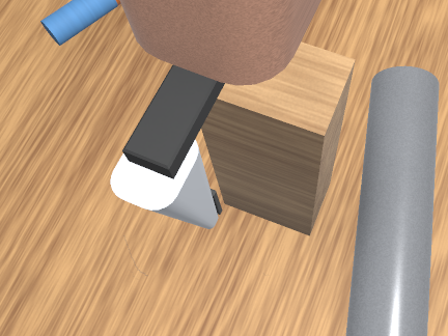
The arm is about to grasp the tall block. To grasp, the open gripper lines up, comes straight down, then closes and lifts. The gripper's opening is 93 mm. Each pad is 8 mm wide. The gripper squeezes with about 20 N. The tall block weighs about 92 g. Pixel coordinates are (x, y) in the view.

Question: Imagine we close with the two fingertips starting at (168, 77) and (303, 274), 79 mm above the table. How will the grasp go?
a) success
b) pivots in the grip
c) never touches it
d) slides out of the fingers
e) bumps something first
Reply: d
